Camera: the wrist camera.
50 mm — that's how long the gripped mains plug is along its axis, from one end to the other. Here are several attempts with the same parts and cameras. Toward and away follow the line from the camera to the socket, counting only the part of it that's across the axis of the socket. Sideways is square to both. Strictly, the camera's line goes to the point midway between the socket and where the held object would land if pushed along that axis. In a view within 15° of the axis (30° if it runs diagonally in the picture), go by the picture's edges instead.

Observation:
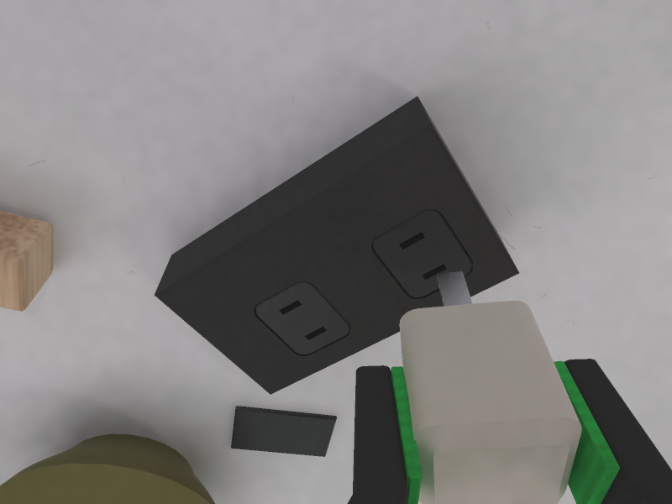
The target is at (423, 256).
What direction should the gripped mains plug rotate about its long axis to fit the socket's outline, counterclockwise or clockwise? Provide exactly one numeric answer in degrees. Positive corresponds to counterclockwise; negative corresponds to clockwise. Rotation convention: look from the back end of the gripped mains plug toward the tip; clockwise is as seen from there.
26.6

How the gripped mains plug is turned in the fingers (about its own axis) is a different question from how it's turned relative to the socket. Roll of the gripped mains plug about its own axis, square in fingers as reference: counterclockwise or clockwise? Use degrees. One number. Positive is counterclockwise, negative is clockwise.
6.5

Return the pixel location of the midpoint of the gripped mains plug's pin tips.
(449, 292)

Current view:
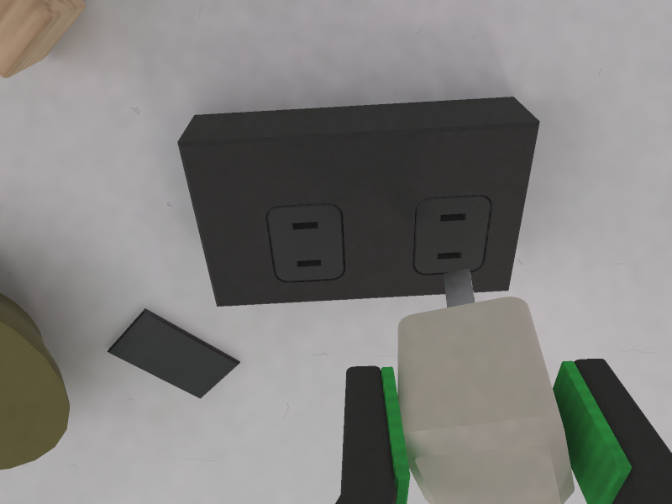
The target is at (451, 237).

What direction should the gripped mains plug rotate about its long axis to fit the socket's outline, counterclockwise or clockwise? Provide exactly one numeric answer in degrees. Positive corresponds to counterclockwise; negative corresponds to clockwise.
-17.7

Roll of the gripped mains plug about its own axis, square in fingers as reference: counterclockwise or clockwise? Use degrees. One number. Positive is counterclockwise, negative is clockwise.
19.7

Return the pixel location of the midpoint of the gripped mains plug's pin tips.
(462, 290)

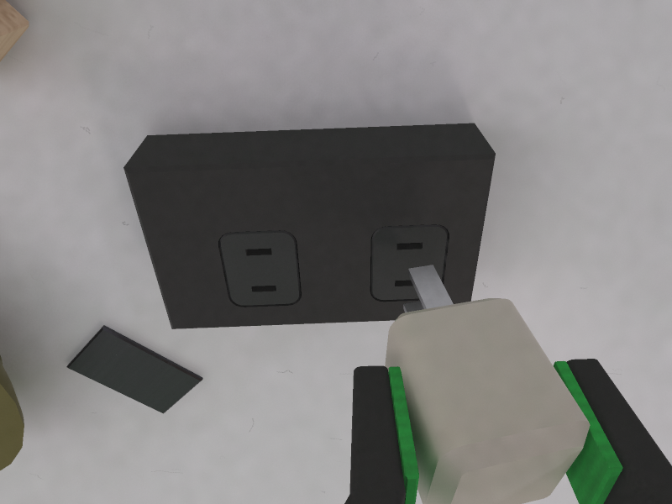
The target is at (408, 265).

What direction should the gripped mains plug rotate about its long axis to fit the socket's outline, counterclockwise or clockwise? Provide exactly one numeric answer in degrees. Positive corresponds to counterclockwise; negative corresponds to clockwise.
0.6

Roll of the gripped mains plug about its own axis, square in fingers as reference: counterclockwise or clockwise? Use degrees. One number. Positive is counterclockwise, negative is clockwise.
-0.7

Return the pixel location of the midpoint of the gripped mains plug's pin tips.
(416, 285)

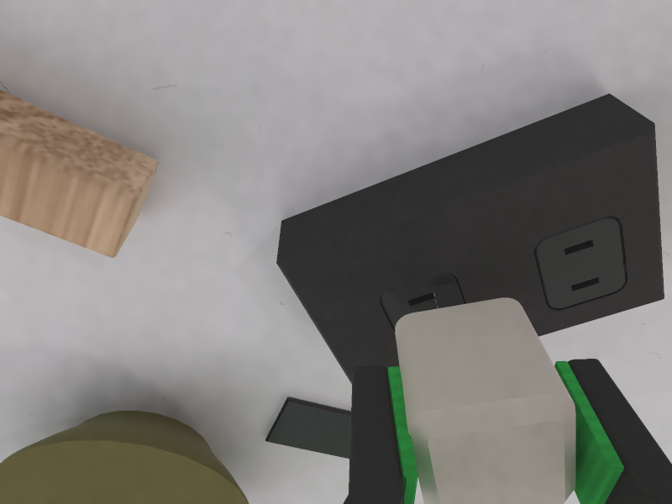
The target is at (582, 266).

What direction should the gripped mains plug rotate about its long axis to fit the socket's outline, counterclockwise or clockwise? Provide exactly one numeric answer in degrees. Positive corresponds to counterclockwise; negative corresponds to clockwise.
10.3

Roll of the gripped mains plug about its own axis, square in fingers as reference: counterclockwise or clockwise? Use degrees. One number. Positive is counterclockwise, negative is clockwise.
11.6

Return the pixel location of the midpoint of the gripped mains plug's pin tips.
(447, 306)

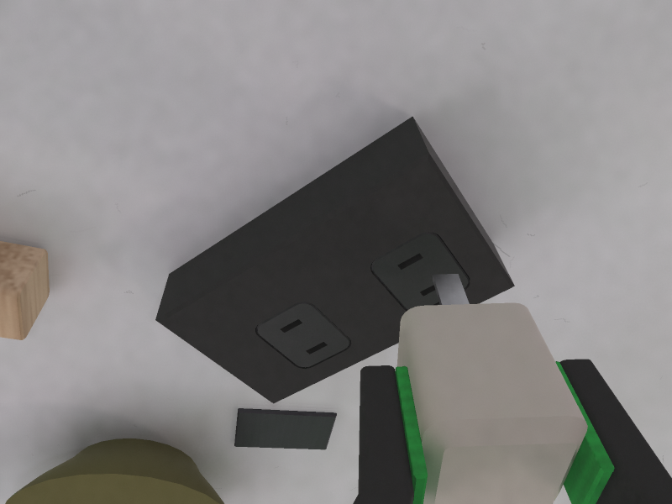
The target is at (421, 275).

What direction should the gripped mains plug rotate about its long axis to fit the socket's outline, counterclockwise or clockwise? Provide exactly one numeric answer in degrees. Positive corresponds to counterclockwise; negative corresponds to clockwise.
33.8

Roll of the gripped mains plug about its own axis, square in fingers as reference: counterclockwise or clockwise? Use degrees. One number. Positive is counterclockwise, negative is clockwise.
0.0

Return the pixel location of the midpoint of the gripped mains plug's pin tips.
(442, 295)

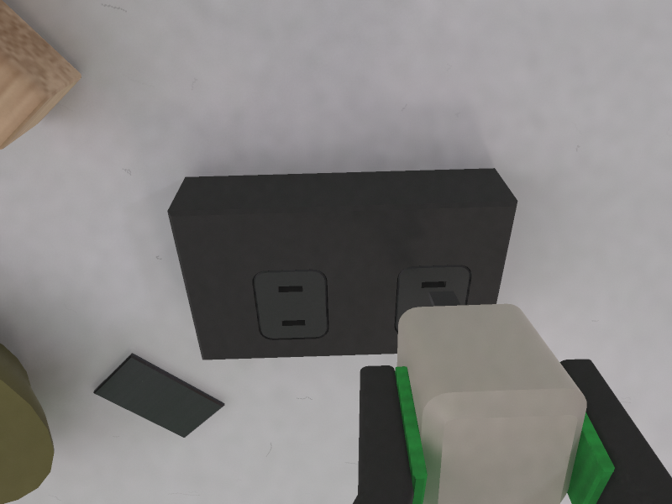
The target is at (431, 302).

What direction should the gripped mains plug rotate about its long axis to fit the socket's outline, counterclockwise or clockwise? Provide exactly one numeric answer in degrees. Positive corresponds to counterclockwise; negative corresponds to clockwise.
0.0

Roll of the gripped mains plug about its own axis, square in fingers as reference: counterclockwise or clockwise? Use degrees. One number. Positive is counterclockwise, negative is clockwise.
0.0

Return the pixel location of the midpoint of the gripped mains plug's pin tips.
(439, 314)

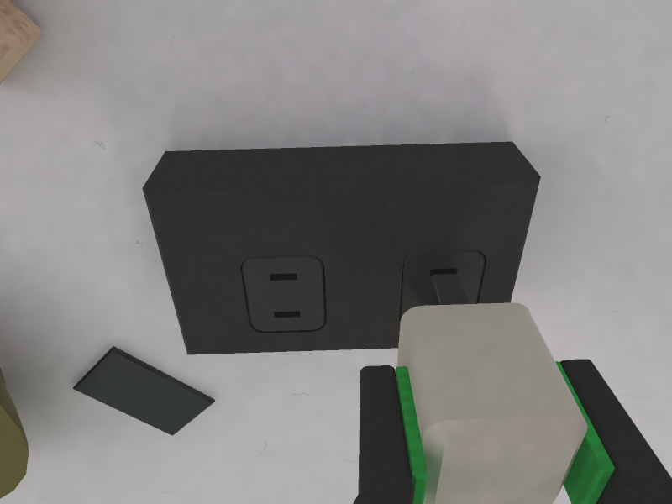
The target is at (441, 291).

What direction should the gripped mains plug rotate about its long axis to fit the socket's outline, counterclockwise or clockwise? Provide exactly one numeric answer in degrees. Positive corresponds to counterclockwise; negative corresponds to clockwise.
0.0

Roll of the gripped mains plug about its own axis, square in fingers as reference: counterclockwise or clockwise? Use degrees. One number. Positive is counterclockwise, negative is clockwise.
0.0

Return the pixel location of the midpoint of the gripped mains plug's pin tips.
(442, 295)

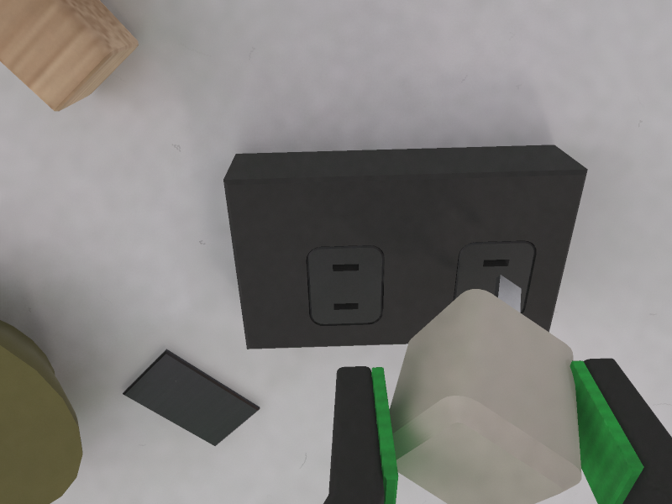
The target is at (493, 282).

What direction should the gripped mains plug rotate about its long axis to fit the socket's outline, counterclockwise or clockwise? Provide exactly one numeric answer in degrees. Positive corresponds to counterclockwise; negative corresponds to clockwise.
31.3

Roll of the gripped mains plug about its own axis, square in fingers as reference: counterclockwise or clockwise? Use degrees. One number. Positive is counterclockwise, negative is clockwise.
-30.1

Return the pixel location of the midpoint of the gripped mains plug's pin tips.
(491, 296)
